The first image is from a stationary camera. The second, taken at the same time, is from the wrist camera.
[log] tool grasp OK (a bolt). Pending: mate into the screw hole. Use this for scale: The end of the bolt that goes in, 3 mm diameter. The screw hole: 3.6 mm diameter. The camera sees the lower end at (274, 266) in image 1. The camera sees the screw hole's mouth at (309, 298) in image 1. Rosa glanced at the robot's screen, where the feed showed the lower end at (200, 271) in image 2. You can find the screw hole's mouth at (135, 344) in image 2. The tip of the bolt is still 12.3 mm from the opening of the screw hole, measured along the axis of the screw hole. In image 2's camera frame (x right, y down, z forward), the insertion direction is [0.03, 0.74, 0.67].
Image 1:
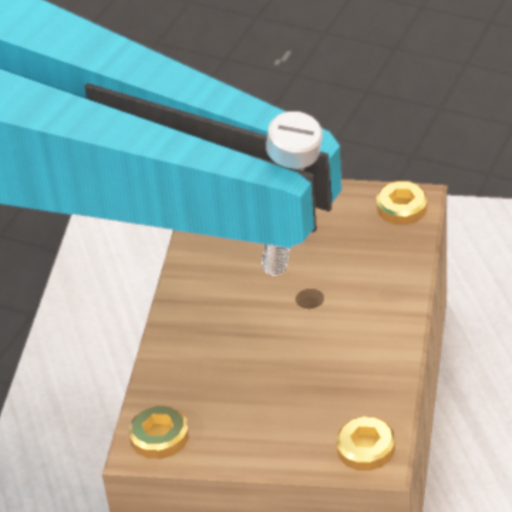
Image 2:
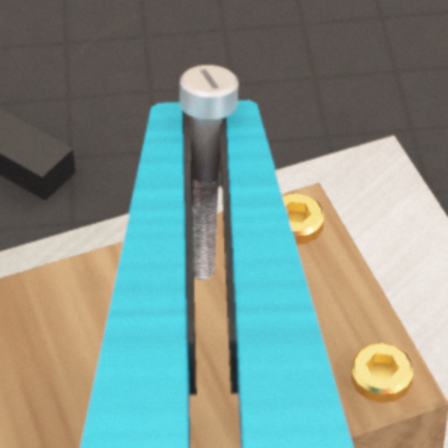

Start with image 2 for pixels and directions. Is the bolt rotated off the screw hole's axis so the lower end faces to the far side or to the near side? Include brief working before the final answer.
Lower end at (200, 271)
20 mm back along its center line: (207, 112)
If it were straight, that would be at (195, 140)
The difference has a component of 30.9 px to the far side
At about 7.24 px/mm, that's 30.9 / 7.24 = 4.3 mm
Its top leans asin(4.3 / 20) = 12° that way, so its lower end points to the near side
Answer: near side
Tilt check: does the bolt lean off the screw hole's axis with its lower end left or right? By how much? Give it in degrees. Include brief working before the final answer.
Lower end at (200, 271)
20 mm back along its center line: (207, 112)
If it were straight, that would be at (195, 140)
The difference has a component of 14.9 px right
At about 10.15 px/mm, that's 14.9 / 10.15 = 1.5 mm
Its top leans asin(1.5 / 20) = 4° that way, so its lower end points left
Answer: left, 4 degrees
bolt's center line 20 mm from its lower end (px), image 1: (292, 154)
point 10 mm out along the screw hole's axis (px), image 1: (305, 239)
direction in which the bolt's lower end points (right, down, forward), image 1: [-0.21, 0.61, 0.76]
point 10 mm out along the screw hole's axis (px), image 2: (130, 287)
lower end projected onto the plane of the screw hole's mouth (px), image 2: (203, 342)
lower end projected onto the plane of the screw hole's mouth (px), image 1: (280, 339)
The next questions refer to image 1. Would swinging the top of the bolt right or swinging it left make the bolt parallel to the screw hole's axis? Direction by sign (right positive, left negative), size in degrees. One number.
-9
